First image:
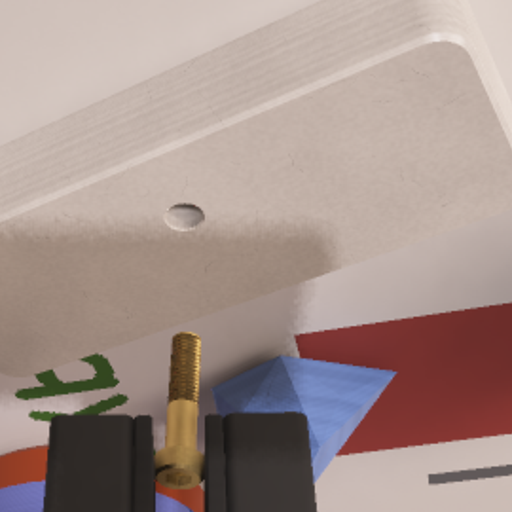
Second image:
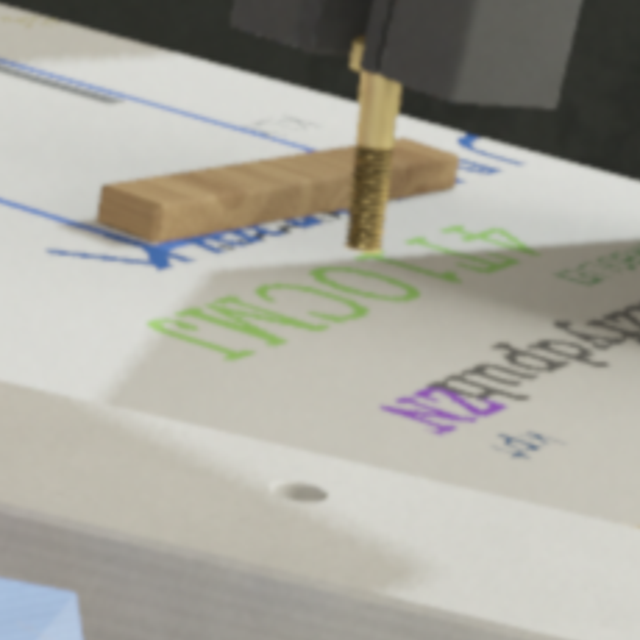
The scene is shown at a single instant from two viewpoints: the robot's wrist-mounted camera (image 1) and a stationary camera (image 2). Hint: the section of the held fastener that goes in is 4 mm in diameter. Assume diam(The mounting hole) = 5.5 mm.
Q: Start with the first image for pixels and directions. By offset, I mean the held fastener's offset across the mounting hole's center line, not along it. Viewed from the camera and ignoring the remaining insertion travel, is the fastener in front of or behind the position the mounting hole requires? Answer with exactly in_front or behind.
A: in_front
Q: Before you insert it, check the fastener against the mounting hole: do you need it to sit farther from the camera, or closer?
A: Farther
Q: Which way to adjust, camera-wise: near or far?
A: Far.
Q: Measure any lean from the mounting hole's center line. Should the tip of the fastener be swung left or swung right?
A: It should be swung left.
